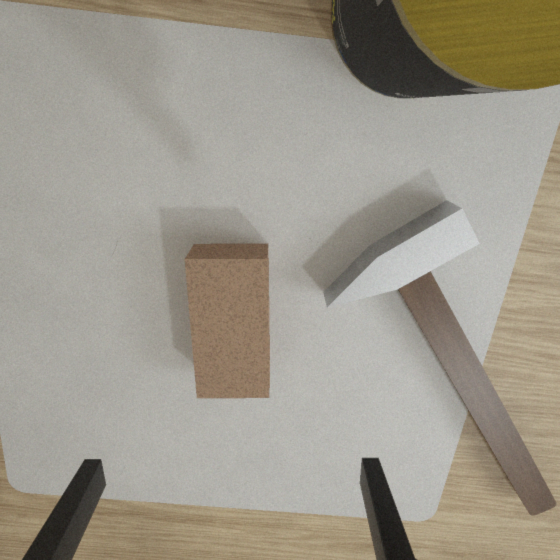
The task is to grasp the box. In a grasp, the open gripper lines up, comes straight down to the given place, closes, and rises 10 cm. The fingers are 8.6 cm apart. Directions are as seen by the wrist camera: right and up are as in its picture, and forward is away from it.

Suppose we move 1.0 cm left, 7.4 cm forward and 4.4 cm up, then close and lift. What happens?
The fingers miss it, and close on air.

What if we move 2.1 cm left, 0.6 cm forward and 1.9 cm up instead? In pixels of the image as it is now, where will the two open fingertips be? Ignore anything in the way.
(51, 409) and (296, 407)

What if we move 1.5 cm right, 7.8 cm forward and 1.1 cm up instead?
(194, 383) and (361, 382)

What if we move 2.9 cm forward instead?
(132, 440) and (347, 439)

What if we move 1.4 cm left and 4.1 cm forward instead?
(110, 430) and (311, 429)

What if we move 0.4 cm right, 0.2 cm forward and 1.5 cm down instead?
(119, 513) and (372, 512)

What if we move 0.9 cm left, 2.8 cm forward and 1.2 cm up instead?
(108, 413) and (324, 411)

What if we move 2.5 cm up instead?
(103, 398) and (360, 396)
